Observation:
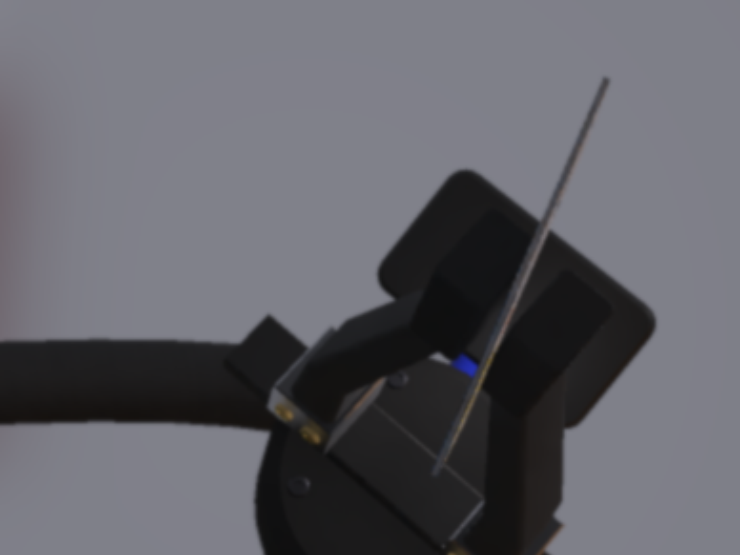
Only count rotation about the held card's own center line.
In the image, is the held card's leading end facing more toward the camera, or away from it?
toward
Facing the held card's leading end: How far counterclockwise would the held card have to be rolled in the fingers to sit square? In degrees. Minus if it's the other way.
-17
